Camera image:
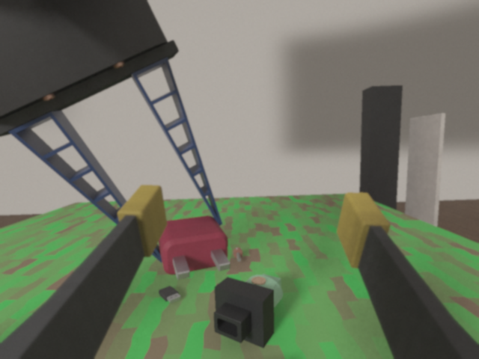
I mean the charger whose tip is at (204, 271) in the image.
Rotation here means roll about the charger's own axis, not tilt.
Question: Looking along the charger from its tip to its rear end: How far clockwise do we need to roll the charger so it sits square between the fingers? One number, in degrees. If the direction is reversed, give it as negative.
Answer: -27
